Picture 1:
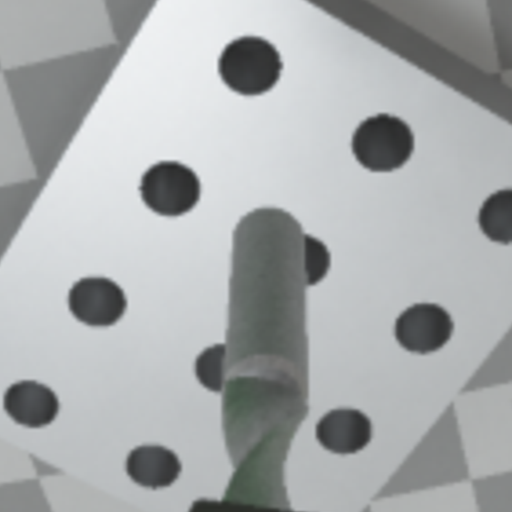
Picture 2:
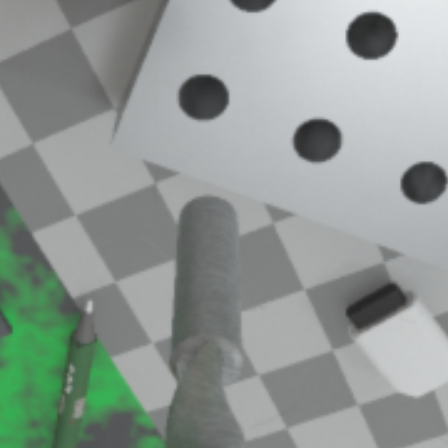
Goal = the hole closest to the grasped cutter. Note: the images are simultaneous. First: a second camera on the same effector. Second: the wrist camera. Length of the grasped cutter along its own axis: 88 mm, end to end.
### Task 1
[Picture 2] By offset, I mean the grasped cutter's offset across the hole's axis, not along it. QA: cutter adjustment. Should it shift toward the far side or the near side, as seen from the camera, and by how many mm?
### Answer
Far side, 4 mm
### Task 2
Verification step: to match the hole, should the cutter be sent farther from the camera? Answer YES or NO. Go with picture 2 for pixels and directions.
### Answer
YES
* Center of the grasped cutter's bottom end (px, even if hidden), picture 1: (268, 235)
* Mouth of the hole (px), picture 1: (249, 66)
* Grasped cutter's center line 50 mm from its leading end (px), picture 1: (264, 448)
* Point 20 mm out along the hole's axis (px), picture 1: (247, 109)
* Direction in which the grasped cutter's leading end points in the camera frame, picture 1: [0.00, -0.36, 0.93]
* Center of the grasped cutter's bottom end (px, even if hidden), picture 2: (208, 218)
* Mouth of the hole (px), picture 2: (203, 97)
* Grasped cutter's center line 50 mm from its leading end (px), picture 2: (205, 419)
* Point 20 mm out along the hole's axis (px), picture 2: (202, 136)
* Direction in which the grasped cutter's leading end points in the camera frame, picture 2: [-0.01, -0.62, 0.78]
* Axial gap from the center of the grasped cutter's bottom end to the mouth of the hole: 6.0 cm
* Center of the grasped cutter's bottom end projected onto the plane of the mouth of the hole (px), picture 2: (210, 80)
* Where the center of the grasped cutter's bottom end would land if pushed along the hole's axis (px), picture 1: (271, 78)
